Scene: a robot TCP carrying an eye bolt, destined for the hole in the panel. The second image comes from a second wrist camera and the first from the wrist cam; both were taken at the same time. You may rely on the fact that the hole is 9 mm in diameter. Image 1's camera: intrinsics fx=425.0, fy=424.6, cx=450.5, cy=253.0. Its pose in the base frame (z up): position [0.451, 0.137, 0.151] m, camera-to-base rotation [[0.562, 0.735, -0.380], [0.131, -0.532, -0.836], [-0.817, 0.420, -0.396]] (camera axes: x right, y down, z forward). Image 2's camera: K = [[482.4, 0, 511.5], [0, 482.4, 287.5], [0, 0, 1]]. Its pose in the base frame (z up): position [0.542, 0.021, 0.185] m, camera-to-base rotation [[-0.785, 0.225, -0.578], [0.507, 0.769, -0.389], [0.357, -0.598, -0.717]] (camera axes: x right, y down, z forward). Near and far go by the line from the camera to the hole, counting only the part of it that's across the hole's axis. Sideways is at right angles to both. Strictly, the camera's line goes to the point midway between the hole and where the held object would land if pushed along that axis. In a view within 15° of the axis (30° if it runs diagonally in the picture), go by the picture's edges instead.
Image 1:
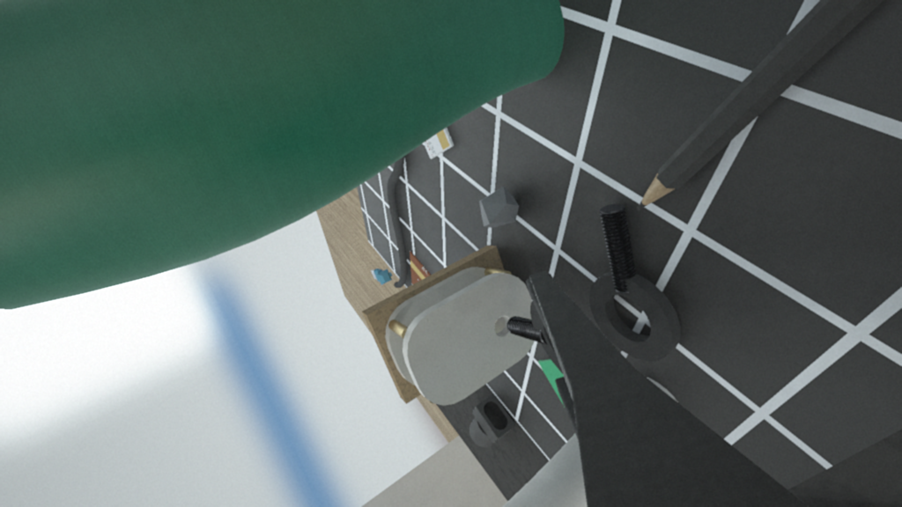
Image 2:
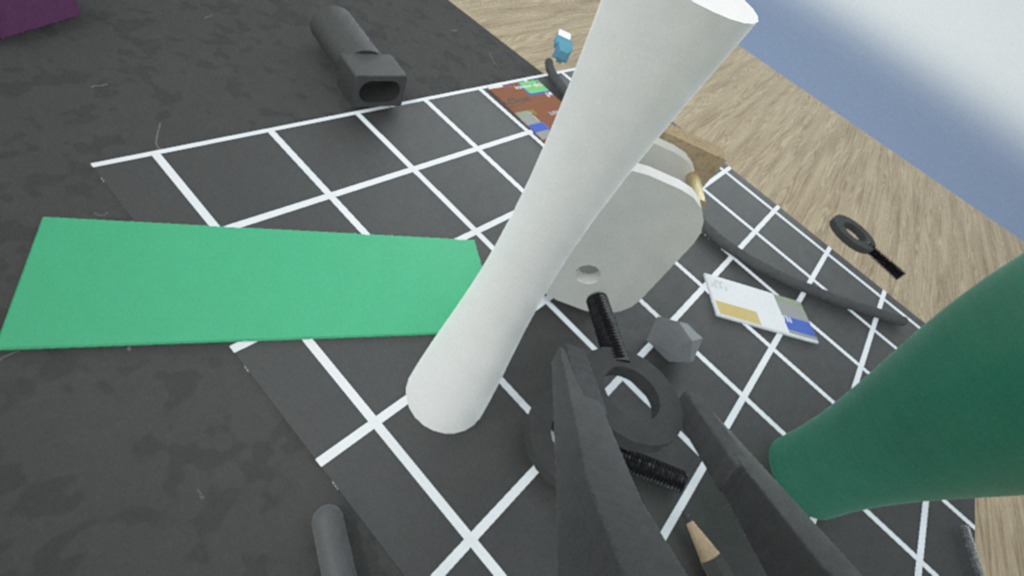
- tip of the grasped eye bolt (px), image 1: (514, 325)
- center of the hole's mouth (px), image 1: (503, 326)
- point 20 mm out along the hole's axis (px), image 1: (531, 338)
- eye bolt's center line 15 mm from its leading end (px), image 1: (530, 329)
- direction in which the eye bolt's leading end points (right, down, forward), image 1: [-0.28, 0.05, 0.96]
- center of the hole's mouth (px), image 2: (588, 274)
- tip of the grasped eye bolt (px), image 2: (596, 298)
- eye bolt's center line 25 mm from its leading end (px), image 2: (614, 354)
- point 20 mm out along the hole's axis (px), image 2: (585, 315)
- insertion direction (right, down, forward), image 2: [0.15, -0.72, 0.68]
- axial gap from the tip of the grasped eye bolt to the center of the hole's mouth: 10.6 mm
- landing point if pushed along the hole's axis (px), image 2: (597, 277)
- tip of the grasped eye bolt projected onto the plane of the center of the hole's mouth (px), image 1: (500, 319)

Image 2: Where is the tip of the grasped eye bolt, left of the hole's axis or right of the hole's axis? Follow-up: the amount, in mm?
3.4 mm right

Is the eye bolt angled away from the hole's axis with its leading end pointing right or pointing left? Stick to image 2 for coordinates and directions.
left

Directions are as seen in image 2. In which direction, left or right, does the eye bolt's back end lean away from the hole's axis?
right

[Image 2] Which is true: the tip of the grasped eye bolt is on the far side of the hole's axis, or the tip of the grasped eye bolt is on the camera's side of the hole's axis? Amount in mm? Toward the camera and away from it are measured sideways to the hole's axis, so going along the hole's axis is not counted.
1.5 mm to the far side

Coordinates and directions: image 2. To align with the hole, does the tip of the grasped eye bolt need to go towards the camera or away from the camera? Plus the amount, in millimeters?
1.5 mm towards

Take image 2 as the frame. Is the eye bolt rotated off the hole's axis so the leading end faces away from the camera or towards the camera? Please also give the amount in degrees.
1° away

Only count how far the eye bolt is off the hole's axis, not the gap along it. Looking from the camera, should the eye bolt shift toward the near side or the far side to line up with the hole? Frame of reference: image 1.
Far side

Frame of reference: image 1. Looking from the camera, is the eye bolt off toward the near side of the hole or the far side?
Near side
